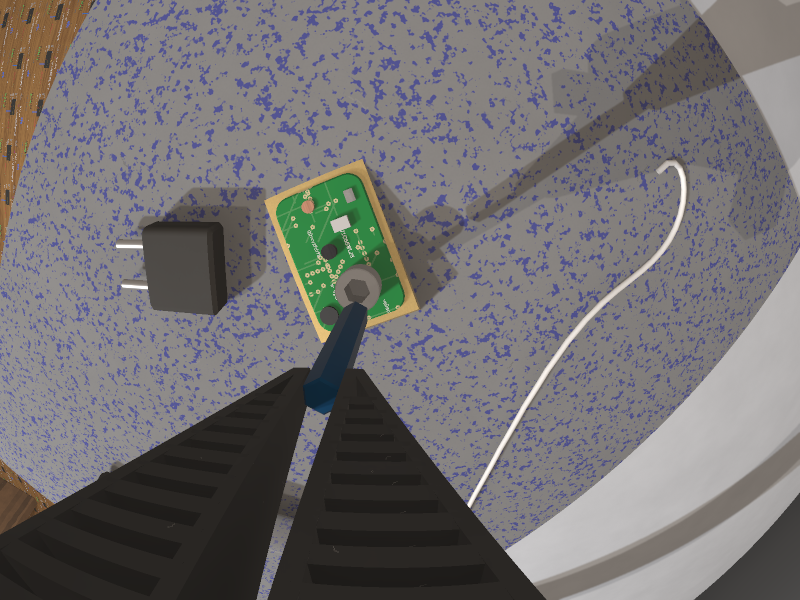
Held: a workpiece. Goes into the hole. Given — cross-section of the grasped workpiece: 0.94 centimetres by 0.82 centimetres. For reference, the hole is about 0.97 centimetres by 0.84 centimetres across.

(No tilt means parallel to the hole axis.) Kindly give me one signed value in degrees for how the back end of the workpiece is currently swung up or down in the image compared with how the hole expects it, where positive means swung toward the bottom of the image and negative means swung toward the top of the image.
+3°

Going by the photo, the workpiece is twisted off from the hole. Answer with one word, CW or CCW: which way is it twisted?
CW

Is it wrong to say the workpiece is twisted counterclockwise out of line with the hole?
Yes

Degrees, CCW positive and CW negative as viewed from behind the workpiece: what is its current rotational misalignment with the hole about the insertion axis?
-21°

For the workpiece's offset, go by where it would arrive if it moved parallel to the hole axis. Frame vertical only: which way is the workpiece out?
Toward the bottom
